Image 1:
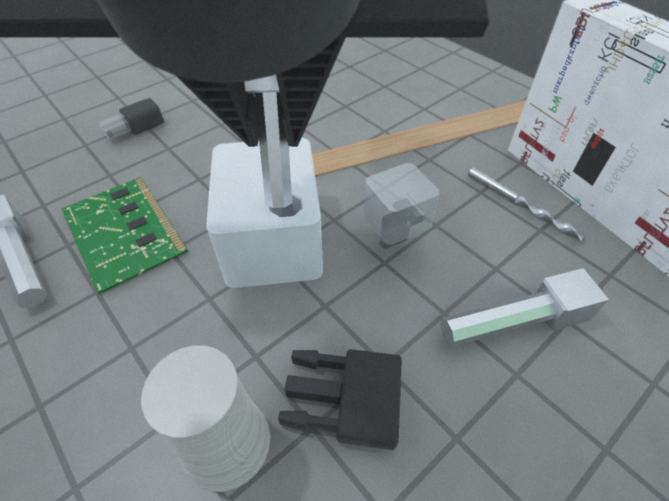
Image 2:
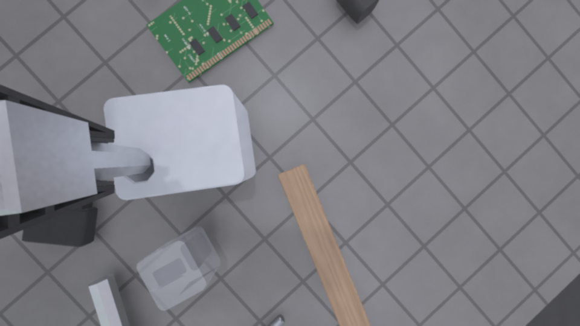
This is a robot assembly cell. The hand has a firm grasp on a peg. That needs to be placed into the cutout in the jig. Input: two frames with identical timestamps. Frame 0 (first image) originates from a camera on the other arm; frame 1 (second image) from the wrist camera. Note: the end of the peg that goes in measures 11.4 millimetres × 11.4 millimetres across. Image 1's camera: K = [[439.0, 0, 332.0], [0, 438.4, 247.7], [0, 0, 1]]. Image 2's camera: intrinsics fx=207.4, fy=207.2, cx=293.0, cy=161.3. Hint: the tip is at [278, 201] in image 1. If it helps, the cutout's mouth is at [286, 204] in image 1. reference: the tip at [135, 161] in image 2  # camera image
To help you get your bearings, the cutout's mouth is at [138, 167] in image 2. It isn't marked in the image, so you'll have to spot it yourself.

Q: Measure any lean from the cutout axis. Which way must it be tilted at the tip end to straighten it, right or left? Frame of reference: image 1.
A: right
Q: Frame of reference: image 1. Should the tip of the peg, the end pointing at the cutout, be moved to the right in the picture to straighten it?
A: Yes
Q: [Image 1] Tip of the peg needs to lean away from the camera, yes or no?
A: Yes
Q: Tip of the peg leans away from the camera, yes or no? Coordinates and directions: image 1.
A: No
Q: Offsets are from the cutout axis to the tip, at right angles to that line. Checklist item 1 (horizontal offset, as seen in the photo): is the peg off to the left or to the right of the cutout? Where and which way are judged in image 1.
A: Left
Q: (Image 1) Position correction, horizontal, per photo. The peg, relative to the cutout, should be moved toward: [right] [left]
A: Right
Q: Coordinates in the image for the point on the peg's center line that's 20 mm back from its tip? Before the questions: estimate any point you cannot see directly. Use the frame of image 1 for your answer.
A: [275, 157]
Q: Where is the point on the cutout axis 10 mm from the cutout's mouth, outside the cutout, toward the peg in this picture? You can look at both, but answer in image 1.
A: [283, 187]
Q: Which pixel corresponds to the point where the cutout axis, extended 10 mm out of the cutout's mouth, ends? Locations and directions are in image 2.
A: [121, 168]
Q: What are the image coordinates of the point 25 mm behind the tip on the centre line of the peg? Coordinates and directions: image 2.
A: [104, 161]
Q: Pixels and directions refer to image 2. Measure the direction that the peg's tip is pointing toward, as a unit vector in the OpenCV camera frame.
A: [-0.30, -0.01, 0.95]
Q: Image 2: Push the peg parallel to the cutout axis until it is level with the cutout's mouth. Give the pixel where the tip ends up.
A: [138, 161]
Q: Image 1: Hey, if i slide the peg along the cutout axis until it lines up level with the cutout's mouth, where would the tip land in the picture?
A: [279, 204]
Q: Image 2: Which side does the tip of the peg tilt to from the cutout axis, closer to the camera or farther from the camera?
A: farther
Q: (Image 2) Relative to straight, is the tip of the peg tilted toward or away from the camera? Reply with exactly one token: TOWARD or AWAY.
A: AWAY
